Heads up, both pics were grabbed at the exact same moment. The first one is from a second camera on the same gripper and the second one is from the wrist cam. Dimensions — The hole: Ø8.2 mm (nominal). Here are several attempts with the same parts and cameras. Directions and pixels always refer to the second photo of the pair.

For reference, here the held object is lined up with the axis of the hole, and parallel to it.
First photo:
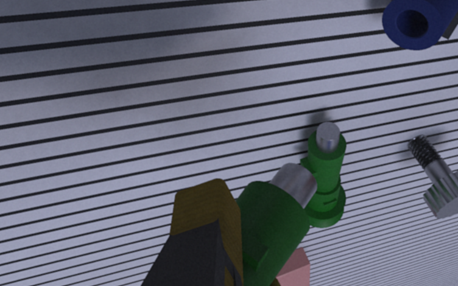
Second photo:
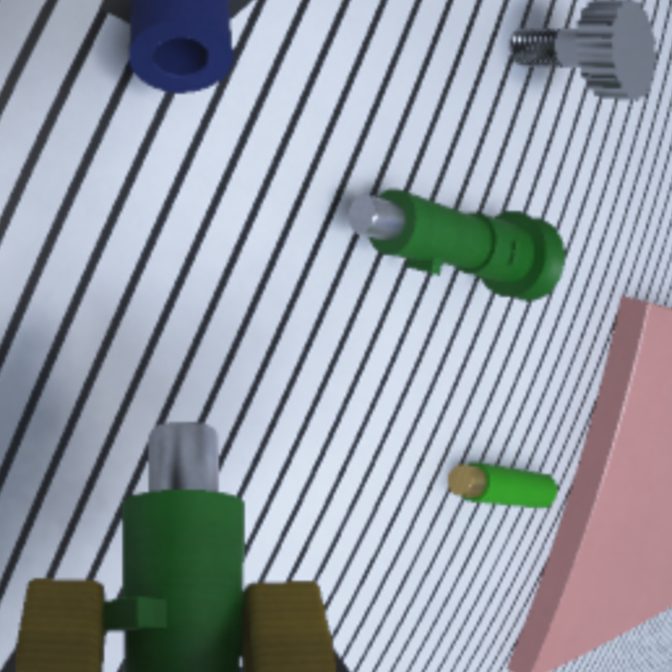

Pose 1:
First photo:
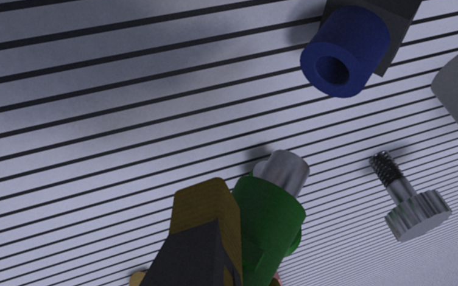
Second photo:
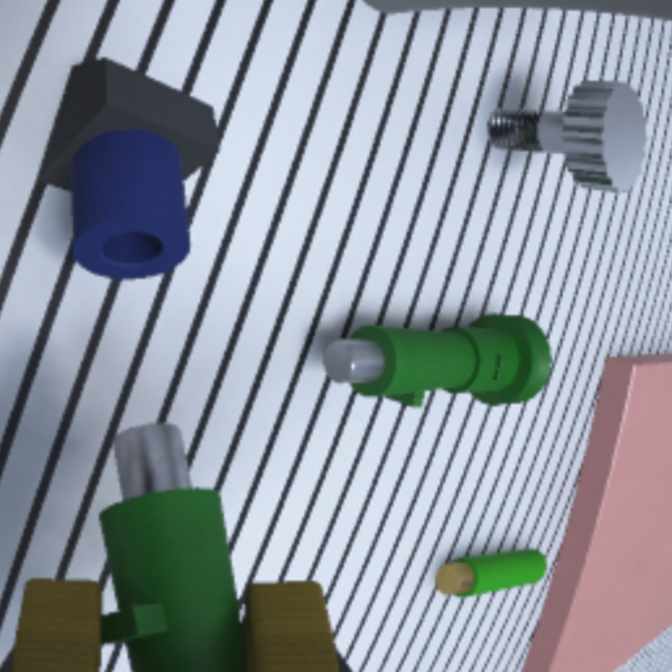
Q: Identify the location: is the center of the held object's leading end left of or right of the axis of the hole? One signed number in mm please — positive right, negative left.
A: +0.3

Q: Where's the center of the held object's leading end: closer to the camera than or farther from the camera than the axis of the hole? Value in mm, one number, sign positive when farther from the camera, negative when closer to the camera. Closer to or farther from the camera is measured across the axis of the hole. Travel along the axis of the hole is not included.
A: -5.1

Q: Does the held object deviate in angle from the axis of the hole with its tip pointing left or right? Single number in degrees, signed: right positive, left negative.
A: -6

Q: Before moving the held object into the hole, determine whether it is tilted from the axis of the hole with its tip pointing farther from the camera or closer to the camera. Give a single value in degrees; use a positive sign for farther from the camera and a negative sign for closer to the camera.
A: 0
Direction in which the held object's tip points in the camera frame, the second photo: [-0.17, -0.91, 0.37]
